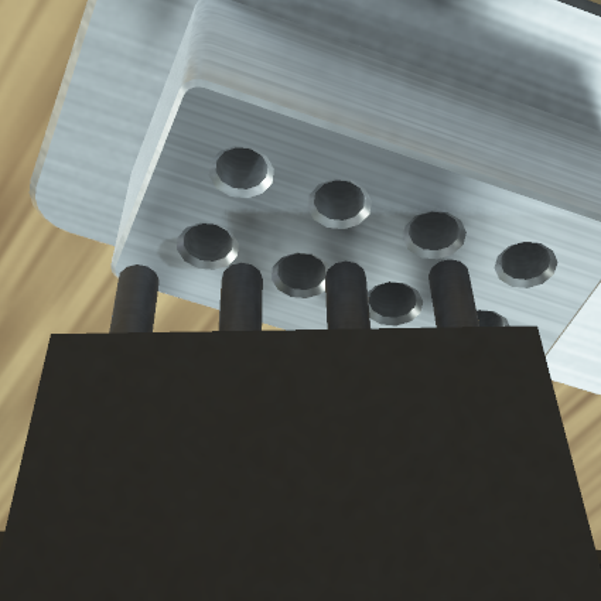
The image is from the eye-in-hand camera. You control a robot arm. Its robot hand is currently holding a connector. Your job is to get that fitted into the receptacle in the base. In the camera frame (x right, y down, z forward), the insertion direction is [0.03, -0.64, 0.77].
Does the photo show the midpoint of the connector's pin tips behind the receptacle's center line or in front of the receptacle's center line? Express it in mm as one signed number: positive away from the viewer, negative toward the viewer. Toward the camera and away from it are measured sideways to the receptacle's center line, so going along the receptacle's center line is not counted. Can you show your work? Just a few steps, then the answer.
Leading end at [294, 318], receptacle at [366, 255]
Gap along the axis ≈ 3.5 mm
Pushed straight in, it lands at [296, 288]
Its miss has a component of 34.5 px away from the viewer
Scale that way ≈ 9.28 px/mm
Offset = 34.5 / 9.28 = 3.7 mm
Answer: +3.7
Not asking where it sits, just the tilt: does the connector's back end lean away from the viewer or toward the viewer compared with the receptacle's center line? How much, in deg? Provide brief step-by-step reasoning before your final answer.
Leading end at [294, 318]
20 mm back along its center line: [297, 508]
If it were straight, that would be at [283, 525]
The difference has a component of 16.7 px toward the viewer
At about 9.31 px/mm, that's 16.7 / 9.31 = 1.8 mm
Its back end leans asin(1.8 / 20) = 5° that way, so its leading end points away from the viewer
Answer: 5 degrees toward
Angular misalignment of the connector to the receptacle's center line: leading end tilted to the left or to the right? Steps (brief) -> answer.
Leading end at [294, 318]
20 mm back along its center line: [297, 508]
If it were straight, that would be at [283, 525]
The difference has a component of 13.7 px to the right
At about 14.98 px/mm, that's 13.7 / 14.98 = 0.9 mm
Its back end leans asin(0.9 / 20) = 3° that way, so its leading end points to the left
Answer: Left
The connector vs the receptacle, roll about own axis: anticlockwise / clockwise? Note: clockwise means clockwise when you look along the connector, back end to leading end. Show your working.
Across its leading end, its midline runs from [127, 321] to [461, 315]
Matched to the receptacle, that would run from [134, 271] to [445, 363]
So it's rolled about 22° anticlockwise
Answer: Anticlockwise
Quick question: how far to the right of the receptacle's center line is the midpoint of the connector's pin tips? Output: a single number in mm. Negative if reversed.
-5.6
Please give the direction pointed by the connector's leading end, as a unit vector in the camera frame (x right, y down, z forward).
[-0.01, -0.57, 0.82]
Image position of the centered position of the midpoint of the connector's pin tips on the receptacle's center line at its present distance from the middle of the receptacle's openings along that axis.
[367, 285]
